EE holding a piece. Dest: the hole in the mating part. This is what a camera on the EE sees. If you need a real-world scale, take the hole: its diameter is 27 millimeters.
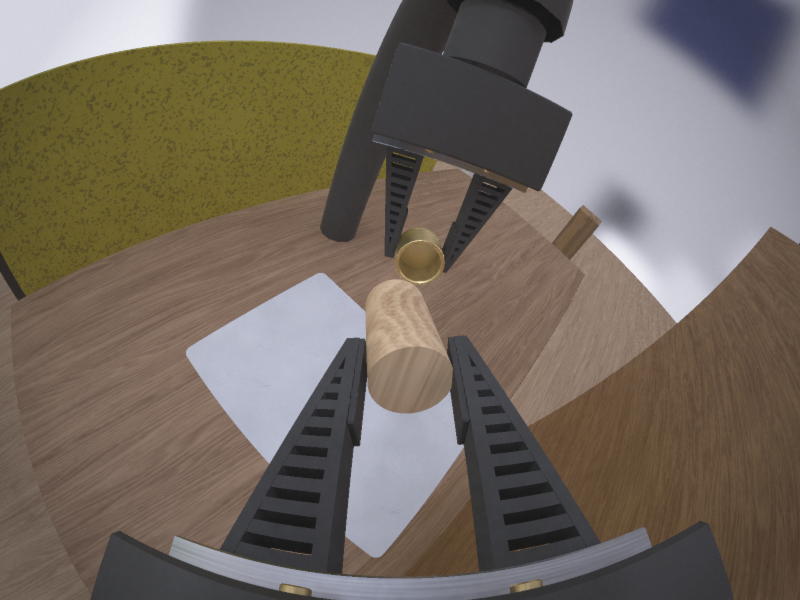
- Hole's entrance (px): (420, 263)
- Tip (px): (394, 307)
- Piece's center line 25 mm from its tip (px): (401, 336)
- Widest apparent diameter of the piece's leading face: 59 px
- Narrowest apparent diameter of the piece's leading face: 53 px
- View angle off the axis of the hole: 26 degrees
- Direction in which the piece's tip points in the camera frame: [-0.12, -0.41, 0.91]
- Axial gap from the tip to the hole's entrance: 65.9 mm
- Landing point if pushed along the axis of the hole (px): (397, 248)
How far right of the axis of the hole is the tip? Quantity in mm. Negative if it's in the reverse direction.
-14.0
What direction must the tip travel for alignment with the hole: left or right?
Right
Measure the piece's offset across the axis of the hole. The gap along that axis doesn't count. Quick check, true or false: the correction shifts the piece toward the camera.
False
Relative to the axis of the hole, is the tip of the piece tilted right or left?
Left
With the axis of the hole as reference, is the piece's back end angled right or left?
Right
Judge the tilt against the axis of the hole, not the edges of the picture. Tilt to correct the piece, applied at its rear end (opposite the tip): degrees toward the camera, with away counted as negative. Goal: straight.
-7°
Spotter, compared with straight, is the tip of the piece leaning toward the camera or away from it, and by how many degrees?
Away from the camera, 7°
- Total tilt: 10 degrees
